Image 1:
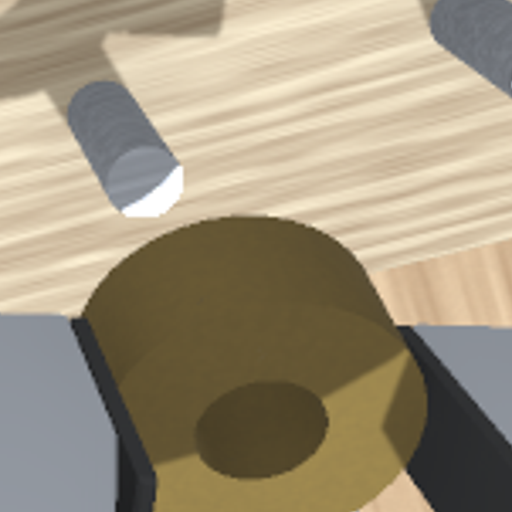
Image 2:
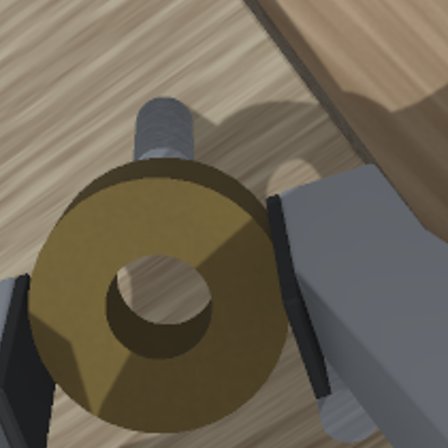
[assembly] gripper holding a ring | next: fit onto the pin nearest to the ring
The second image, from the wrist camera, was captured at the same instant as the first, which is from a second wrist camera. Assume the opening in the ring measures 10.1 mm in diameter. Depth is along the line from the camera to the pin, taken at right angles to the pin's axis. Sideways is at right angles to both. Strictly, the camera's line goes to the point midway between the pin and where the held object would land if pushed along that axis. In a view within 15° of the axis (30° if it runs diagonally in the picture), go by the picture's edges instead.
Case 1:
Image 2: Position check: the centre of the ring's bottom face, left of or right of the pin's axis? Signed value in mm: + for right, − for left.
0.4
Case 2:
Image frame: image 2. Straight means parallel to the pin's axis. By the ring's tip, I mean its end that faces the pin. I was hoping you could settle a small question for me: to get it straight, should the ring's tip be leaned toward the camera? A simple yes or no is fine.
Yes
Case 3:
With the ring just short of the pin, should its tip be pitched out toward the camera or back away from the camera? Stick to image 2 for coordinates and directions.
Out toward the camera
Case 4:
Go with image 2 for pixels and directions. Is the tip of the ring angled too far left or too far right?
Too far right
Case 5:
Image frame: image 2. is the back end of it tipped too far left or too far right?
left
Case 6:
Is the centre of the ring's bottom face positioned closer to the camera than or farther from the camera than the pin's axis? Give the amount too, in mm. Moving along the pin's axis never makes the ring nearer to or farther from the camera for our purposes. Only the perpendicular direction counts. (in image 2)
1.1 mm closer
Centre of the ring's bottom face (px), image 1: [222, 336]
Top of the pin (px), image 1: [144, 182]
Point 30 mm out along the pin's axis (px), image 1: [228, 317]
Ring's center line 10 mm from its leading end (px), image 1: [254, 415]
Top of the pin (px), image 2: [163, 177]
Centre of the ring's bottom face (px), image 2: [166, 276]
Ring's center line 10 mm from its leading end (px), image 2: [159, 302]
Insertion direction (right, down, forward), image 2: [0.00, -0.29, 0.96]
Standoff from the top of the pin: 31.7 mm
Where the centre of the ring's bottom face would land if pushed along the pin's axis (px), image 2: [167, 169]
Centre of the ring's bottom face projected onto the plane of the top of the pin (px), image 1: [135, 190]
